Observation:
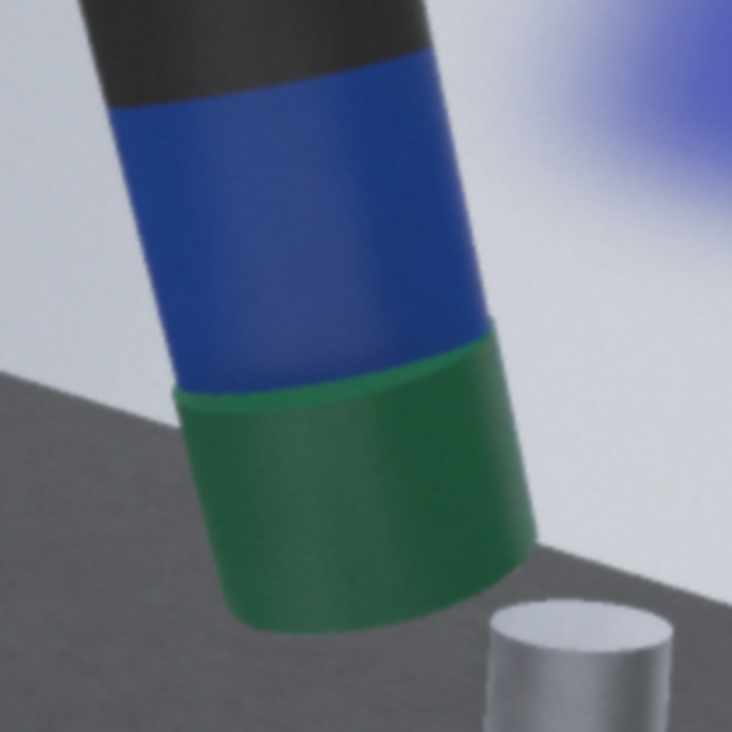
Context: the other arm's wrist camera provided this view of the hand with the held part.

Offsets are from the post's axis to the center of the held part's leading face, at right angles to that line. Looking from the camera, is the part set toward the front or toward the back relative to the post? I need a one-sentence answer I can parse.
It is set toward the front.
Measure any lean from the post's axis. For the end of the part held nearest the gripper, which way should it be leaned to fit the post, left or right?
right
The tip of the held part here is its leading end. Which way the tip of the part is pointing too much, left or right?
It points too much to the right.
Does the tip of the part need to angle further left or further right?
Further left
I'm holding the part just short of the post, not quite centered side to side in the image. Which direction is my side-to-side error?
Leftward.
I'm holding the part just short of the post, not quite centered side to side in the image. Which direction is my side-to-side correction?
Rightward.
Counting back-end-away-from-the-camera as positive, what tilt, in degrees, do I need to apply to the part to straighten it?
8 degrees
